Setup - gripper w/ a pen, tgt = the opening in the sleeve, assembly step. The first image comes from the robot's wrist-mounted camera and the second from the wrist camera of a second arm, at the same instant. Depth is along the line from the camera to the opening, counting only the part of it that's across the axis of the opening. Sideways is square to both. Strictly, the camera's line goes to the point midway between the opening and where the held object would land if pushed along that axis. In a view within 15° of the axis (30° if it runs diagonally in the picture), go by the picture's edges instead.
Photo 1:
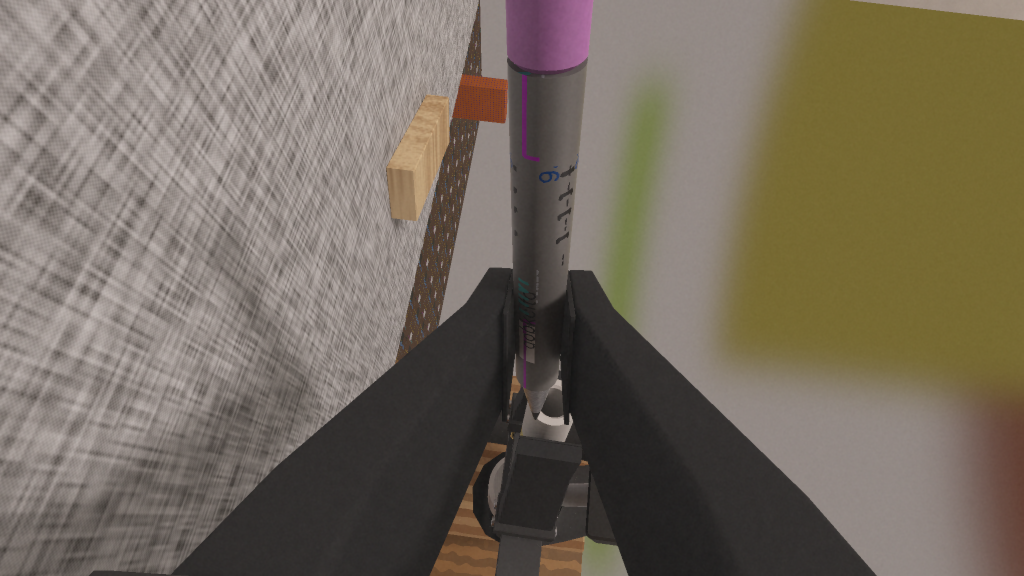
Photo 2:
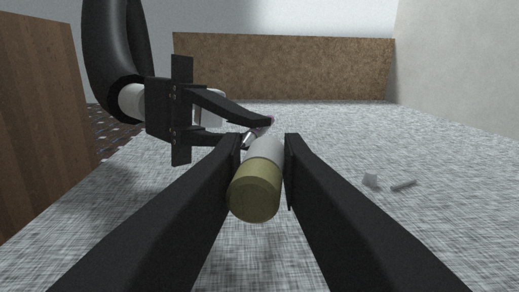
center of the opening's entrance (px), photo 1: [553, 401]
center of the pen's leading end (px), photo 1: [535, 418]
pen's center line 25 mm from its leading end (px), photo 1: [537, 373]
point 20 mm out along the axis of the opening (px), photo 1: [562, 374]
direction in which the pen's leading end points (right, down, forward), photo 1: [0.02, 0.66, 0.75]
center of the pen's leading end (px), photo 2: [240, 147]
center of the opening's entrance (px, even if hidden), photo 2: [267, 153]
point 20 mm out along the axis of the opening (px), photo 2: [271, 140]
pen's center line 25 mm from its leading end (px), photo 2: [249, 138]
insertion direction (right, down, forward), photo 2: [-0.14, 0.34, -0.93]
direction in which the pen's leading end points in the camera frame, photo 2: [-0.19, 0.24, -0.95]
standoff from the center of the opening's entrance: 26 mm
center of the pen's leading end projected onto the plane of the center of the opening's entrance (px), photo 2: [229, 165]
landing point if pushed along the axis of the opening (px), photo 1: [526, 449]
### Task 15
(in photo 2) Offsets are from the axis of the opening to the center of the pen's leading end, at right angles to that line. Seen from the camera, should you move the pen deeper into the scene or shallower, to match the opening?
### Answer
Shallower
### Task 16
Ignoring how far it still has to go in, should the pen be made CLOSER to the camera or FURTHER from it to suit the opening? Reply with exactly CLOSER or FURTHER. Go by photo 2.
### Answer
CLOSER
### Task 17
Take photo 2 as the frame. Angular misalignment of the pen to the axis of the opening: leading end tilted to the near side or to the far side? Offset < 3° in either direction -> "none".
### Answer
near side
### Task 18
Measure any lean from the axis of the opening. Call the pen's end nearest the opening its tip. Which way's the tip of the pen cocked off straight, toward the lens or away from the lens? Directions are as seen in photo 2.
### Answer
Toward
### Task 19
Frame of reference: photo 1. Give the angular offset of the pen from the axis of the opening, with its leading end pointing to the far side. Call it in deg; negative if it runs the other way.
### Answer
-1
